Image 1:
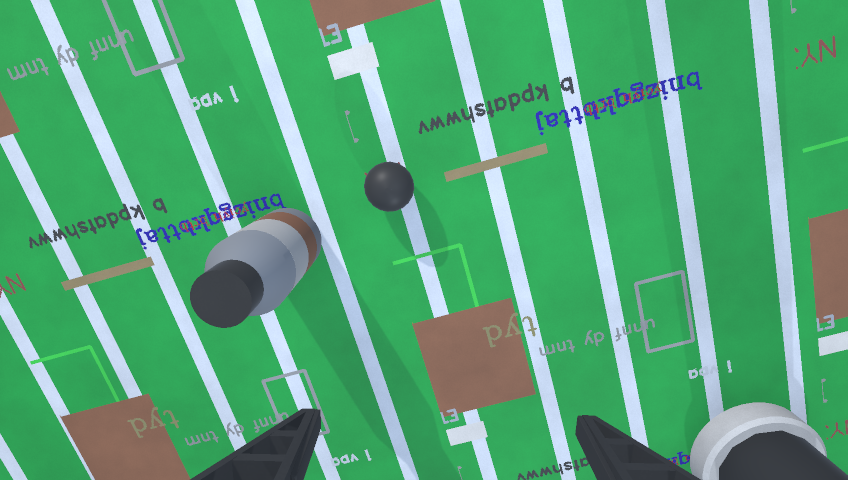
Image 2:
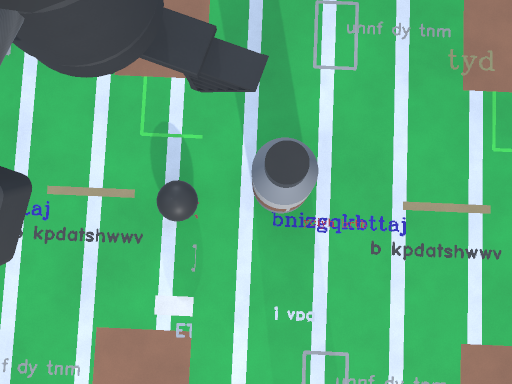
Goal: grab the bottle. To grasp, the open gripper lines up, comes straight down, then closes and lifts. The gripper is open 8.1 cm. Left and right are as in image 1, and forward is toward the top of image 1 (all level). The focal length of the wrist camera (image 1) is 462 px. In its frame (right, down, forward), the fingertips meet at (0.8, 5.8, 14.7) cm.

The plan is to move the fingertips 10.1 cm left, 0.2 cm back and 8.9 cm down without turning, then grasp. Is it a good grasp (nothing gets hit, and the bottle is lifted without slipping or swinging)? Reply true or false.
false
